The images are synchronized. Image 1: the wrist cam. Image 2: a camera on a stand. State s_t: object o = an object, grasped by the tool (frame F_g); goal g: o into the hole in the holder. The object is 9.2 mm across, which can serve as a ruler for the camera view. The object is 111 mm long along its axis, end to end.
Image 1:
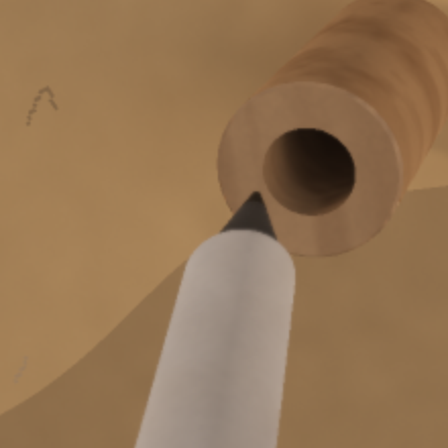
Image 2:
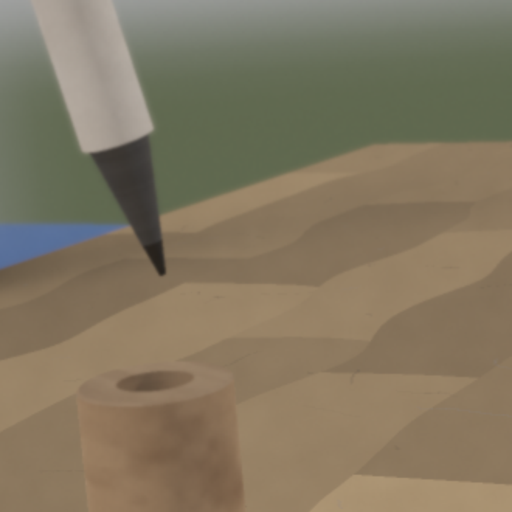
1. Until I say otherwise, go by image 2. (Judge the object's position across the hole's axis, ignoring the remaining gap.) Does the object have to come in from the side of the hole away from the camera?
No
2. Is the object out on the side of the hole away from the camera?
No
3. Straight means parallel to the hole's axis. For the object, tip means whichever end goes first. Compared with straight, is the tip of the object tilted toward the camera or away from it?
The tip is tilted 4° away from the camera.
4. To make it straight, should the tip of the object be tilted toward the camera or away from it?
The tip should be tilted 4° toward the camera.
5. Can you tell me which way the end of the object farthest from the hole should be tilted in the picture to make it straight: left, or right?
Right
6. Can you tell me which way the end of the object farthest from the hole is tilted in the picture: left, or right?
Left
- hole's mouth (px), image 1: [309, 172]
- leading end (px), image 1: [256, 195]
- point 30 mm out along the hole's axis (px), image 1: [215, 292]
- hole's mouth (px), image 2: [154, 381]
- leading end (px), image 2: [162, 274]
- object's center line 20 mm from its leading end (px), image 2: [112, 124]
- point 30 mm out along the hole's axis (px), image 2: [132, 148]
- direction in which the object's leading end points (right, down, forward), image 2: [0.28, 0.93, 0.22]
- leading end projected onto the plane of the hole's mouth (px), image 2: [173, 382]
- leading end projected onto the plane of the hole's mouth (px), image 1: [296, 147]
